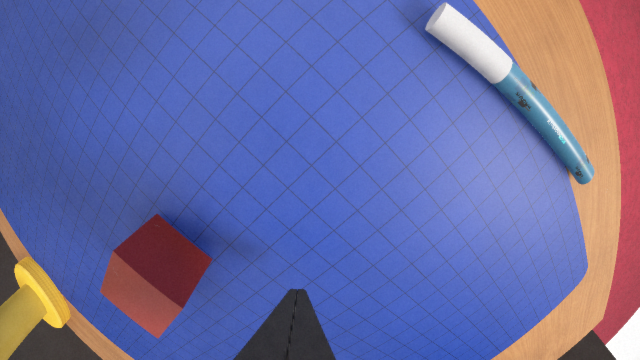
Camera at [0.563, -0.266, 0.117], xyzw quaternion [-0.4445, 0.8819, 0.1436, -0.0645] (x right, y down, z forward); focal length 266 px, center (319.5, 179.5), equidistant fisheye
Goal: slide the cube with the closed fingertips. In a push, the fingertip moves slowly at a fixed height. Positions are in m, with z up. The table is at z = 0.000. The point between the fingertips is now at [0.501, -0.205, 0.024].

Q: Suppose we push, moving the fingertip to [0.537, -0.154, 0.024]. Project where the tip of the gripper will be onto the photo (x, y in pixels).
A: [179, 283]

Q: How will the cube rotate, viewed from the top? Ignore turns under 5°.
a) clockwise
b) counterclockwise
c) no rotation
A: c

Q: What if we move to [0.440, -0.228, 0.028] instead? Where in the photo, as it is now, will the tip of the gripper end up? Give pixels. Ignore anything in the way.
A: [401, 340]

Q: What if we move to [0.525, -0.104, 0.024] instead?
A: [154, 322]

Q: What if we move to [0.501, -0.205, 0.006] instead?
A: [301, 269]
